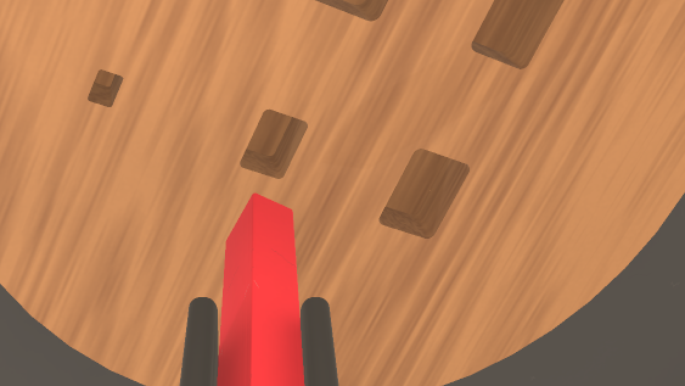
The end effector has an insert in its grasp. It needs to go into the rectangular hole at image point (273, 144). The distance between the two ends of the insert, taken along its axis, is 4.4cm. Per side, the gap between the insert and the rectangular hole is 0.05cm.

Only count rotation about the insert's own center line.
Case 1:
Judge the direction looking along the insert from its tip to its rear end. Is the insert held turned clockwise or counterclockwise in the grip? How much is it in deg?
counterclockwise, 27°

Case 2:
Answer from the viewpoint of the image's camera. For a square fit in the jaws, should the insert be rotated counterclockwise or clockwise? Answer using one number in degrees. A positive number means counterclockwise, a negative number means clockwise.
27

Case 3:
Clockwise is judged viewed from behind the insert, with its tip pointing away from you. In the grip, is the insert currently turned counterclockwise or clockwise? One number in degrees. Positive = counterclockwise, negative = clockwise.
-27

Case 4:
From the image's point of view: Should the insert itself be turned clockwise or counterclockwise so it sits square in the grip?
counterclockwise
